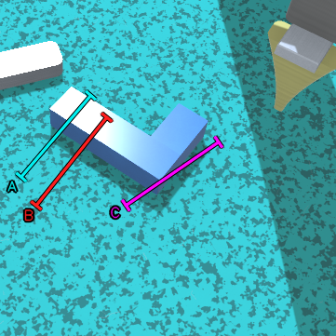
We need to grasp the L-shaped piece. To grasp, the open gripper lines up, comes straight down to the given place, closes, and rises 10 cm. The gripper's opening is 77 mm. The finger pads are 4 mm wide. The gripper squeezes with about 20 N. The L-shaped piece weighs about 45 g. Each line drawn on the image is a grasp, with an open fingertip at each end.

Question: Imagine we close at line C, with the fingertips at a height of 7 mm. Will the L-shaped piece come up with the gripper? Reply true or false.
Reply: false
